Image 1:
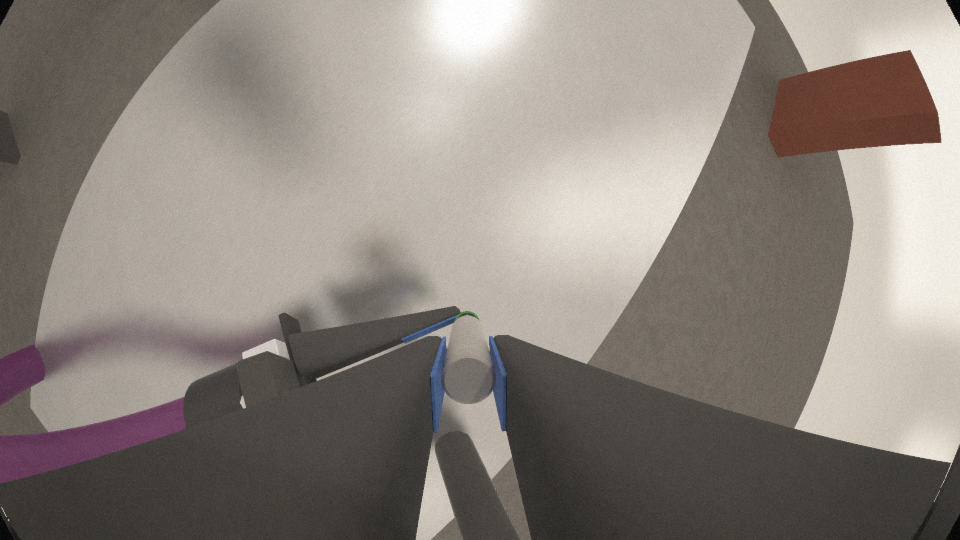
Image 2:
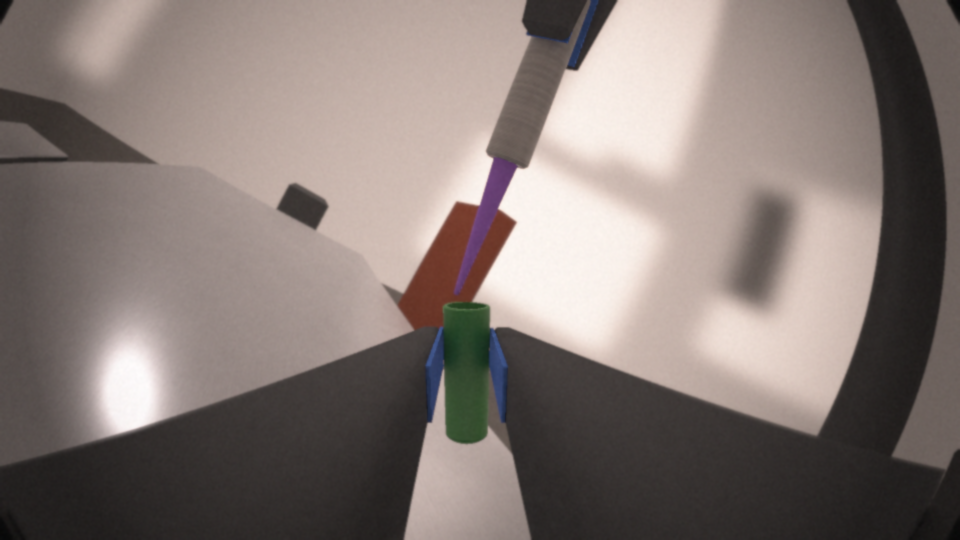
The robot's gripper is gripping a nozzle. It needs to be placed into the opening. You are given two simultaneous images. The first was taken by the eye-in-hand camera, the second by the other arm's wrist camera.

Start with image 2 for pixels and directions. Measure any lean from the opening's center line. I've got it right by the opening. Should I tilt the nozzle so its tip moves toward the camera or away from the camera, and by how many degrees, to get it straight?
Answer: Tip toward the camera, 10°
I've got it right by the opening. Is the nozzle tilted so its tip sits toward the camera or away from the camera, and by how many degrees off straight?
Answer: Tip away from the camera, 10°
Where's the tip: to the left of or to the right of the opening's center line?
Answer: Left
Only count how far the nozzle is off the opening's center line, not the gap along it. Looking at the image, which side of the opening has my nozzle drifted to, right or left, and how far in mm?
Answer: Left, 4 mm
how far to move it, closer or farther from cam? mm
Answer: closer, 2 mm
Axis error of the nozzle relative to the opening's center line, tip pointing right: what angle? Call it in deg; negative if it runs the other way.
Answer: -19
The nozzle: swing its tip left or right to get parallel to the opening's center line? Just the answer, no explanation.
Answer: Right
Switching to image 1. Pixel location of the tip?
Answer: (467, 315)
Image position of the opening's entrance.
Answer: (467, 323)
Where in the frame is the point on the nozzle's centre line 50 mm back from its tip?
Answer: (467, 331)
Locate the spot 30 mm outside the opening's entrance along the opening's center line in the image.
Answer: (467, 312)
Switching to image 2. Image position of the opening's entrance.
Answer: (466, 305)
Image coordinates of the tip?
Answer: (456, 293)
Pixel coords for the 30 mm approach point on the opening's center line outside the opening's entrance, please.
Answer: (467, 216)
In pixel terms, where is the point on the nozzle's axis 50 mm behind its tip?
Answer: (508, 154)
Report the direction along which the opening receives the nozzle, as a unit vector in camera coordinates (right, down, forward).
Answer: [-0.01, 1.00, 0.07]
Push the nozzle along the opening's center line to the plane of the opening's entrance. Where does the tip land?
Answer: (456, 304)
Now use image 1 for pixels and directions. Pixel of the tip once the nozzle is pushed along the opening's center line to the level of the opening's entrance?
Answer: (467, 317)
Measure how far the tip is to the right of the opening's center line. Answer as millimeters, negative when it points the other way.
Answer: 0
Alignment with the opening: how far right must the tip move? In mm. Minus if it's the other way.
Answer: 0
